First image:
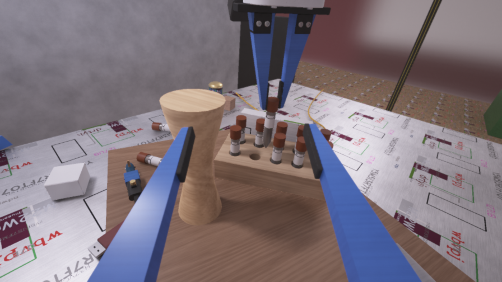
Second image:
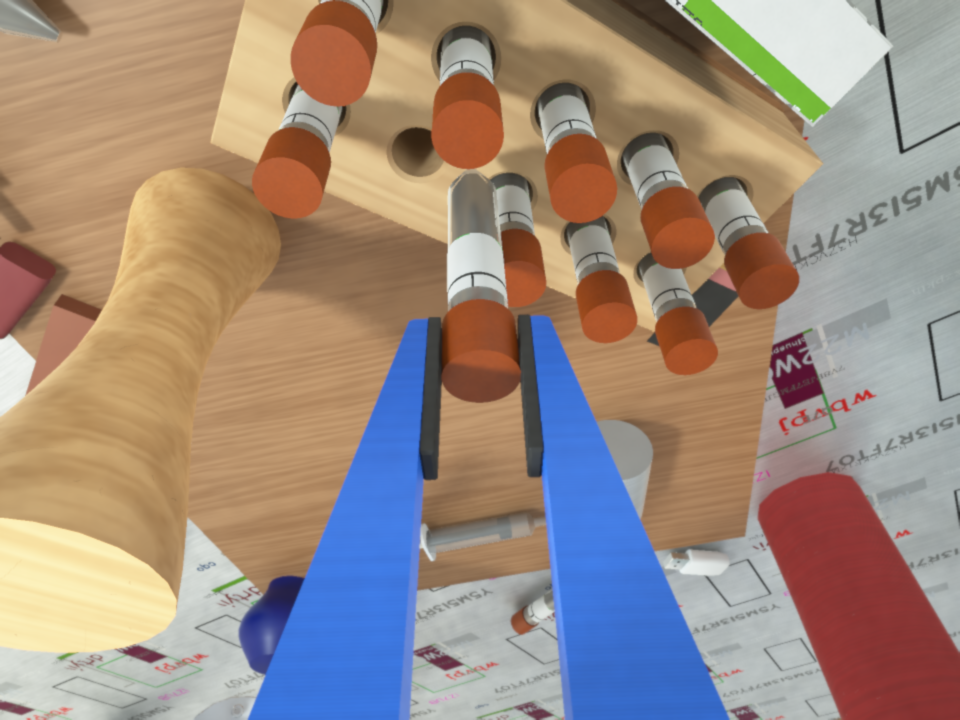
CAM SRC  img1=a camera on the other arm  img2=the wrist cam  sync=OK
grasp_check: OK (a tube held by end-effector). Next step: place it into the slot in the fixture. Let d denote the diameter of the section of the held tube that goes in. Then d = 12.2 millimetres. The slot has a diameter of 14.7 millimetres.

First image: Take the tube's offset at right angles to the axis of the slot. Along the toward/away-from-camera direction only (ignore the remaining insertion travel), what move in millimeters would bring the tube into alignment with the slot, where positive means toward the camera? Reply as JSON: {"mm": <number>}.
{"mm": 6.5}
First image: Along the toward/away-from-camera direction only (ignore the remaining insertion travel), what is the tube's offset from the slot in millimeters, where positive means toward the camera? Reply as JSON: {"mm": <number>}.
{"mm": -6.5}
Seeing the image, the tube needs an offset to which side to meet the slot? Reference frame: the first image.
The left
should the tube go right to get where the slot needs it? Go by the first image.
no
